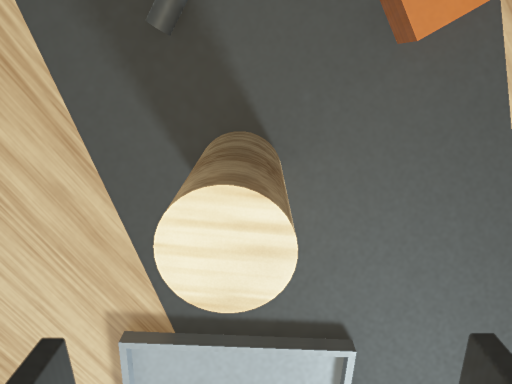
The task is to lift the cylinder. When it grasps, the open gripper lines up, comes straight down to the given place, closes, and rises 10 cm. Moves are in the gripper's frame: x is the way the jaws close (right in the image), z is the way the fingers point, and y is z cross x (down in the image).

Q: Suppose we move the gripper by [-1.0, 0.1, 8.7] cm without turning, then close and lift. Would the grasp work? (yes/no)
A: yes

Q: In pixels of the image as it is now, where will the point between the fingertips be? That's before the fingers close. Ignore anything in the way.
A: [240, 218]

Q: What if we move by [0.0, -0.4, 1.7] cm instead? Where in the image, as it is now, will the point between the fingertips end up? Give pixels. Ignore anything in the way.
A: [264, 301]

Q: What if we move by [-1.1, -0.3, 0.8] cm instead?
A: [221, 329]

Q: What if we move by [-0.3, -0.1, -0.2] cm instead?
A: [251, 365]

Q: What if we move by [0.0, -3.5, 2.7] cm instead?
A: [262, 186]

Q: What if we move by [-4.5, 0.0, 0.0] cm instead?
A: [74, 363]

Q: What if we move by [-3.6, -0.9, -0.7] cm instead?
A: [97, 355]
